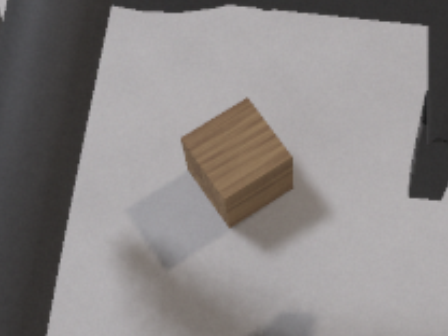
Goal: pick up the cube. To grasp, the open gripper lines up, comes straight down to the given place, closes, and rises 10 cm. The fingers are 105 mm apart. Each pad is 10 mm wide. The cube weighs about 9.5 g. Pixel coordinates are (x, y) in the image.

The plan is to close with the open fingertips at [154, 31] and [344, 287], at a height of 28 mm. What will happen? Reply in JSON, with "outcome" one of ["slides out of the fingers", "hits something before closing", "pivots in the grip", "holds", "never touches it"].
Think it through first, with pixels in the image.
Way in: clear.
Between the pads: nothing. They close 3 mm short of it.
Answer: {"outcome": "never touches it"}
